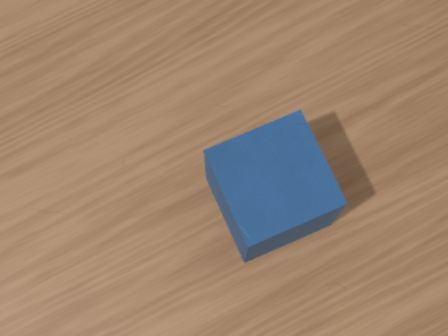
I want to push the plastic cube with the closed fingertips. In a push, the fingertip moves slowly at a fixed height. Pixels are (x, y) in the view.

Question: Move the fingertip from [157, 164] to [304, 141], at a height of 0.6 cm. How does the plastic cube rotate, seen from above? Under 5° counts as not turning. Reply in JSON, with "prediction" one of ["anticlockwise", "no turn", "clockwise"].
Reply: {"prediction": "clockwise"}
